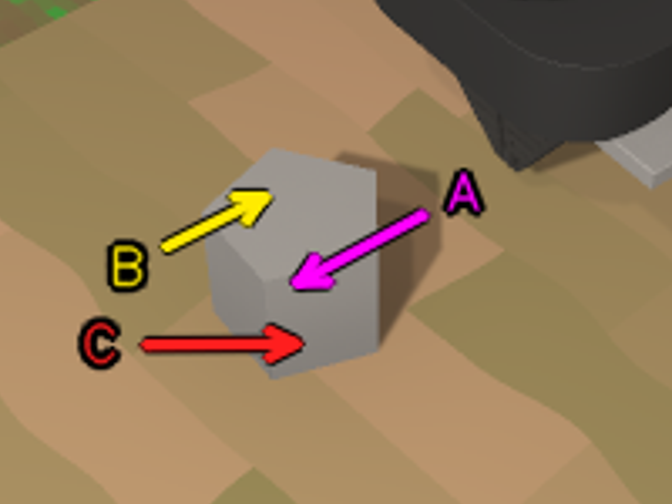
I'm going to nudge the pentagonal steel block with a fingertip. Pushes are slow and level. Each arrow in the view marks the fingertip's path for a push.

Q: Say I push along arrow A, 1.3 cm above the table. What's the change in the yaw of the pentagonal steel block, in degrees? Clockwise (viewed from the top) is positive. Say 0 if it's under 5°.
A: 0

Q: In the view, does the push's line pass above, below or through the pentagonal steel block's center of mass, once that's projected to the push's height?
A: Through it

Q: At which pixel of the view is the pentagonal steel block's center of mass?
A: [301, 263]

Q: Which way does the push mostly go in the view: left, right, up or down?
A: left

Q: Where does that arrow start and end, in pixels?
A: From [422, 215] to [298, 283]
